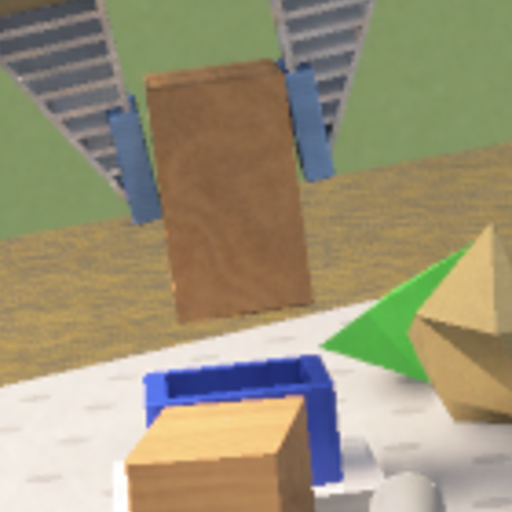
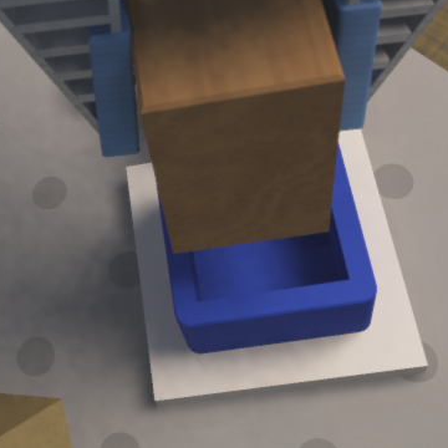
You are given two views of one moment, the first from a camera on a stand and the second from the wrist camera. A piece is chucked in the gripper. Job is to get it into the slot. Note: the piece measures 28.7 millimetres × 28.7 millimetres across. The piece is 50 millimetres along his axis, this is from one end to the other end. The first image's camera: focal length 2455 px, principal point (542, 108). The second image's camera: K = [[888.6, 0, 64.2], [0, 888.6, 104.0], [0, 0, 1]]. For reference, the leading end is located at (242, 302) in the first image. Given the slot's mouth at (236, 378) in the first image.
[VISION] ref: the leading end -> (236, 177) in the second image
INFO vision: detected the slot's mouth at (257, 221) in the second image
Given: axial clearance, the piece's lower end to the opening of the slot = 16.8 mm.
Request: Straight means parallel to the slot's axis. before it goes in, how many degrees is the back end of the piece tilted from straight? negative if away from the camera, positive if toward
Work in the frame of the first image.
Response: +3.2°

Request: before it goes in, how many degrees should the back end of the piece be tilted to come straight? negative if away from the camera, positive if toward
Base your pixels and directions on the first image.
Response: -3.2°

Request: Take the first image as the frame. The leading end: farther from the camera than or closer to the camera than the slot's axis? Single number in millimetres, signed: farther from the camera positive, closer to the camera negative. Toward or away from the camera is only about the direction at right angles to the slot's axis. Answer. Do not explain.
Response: -2.7

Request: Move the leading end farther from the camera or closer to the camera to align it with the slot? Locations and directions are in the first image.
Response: farther

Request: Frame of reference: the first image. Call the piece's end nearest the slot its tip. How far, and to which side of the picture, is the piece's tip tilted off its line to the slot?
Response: 2.2° to the right

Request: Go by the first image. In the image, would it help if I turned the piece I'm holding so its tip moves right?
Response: No
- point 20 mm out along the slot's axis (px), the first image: (227, 287)
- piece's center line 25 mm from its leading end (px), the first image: (227, 189)
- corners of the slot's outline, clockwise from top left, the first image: (164, 374), (300, 358), (311, 382), (167, 398)
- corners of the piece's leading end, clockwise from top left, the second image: (158, 130), (292, 108), (323, 230), (176, 251)
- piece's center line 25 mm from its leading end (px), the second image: (231, 108)
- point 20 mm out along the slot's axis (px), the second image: (252, 180)
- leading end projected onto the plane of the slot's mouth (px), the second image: (242, 211)
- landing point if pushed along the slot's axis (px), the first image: (249, 379)

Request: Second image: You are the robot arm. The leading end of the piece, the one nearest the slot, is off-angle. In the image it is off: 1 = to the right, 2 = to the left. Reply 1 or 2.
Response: 2

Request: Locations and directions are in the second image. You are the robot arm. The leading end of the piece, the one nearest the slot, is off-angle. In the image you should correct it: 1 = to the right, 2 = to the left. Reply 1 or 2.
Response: 1
